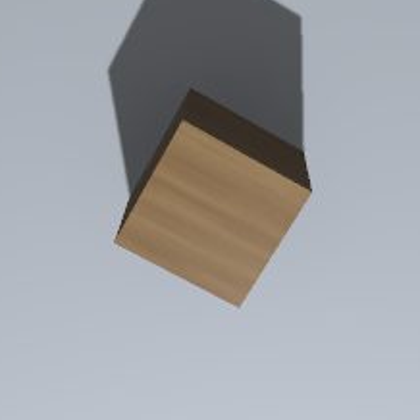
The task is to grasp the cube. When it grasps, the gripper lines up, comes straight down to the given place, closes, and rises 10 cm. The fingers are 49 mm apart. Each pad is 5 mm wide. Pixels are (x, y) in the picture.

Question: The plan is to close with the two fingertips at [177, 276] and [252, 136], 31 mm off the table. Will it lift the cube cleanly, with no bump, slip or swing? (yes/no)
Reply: yes
